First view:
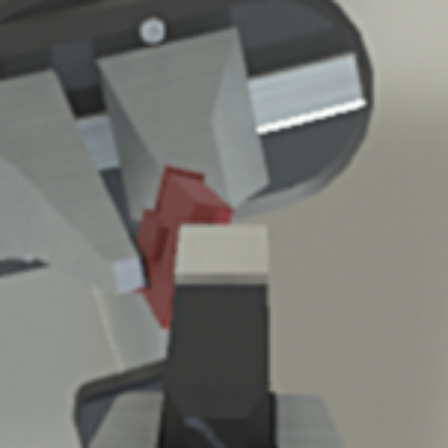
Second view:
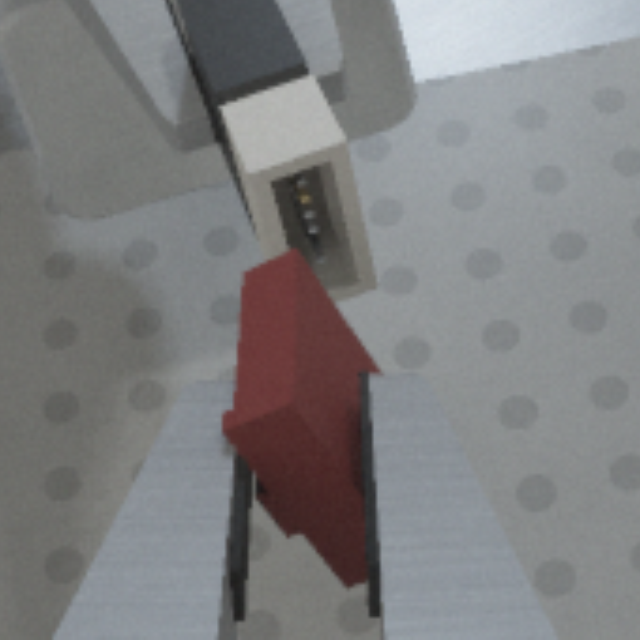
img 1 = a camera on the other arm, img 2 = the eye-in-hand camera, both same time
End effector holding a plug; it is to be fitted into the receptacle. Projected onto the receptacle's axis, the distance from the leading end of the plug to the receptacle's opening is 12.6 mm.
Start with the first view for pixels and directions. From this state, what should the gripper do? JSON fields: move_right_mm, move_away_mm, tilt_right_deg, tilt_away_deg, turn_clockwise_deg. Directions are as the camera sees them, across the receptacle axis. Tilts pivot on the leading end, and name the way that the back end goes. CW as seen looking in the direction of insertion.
{"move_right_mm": 3.0, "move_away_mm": -3.7, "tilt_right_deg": 13, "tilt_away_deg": -17, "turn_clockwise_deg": 17}

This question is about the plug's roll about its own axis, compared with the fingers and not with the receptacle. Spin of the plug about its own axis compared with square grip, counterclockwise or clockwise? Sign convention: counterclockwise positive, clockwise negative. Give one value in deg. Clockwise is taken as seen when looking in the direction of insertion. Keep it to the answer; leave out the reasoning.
26.8

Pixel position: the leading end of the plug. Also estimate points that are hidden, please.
[198, 270]

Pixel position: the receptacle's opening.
[224, 306]

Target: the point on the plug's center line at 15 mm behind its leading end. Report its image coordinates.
[174, 239]

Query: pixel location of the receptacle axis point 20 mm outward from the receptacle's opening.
[228, 211]

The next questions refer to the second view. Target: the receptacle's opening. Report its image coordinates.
[316, 234]

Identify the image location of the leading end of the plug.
[319, 329]

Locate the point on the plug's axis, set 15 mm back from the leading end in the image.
[320, 456]

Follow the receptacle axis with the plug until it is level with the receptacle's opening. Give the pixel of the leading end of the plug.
[272, 220]

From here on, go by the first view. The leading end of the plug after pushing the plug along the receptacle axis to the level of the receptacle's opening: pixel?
[192, 334]

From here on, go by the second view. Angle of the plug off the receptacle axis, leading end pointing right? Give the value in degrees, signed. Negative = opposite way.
12.3

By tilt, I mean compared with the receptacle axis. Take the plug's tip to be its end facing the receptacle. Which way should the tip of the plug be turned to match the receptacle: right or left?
Left

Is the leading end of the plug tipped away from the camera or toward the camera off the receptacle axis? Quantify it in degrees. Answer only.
Away, 17.5°
